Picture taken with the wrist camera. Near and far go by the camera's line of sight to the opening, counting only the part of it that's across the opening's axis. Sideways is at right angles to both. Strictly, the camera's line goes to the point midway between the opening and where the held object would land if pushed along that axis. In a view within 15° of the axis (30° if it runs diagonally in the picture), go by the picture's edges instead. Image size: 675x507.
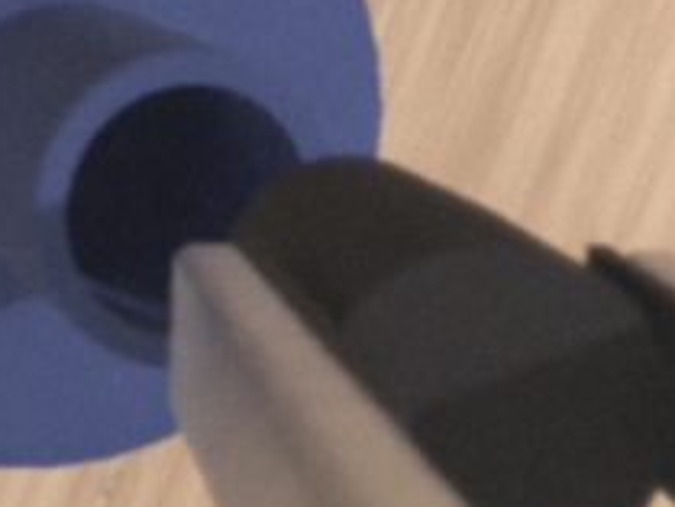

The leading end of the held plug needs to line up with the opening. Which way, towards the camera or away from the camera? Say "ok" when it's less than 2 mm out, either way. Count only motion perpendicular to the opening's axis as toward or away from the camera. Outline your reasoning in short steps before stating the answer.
Leading end at (344, 272), opening at (188, 210)
Gap along the axis ≈ 14.2 mm
Pushed straight in, it lands at (263, 224)
Its miss has a component of 71.1 px away from the camera
Scale that way ≈ 11.33 px/mm
Offset = 71.1 / 11.33 = 6.3 mm
Answer: towards
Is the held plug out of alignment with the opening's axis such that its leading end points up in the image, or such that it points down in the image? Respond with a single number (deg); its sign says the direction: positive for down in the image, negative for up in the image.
-7
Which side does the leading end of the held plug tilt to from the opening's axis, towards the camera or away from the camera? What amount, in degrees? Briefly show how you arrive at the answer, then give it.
Leading end at (344, 272)
20 mm back along its center line: (440, 369)
If it were straight, that would be at (489, 357)
The difference has a component of 34.1 px towards the camera
At about 14.07 px/mm, that's 34.1 / 14.07 = 2.4 mm
Its back end leans asin(2.4 / 20) = 7° that way, so its leading end points away from the camera
Answer: 7 degrees away
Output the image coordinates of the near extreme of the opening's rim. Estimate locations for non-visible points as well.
(84, 147)
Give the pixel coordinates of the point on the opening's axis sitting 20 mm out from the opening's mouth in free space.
(297, 279)
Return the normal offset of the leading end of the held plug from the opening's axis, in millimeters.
6.6
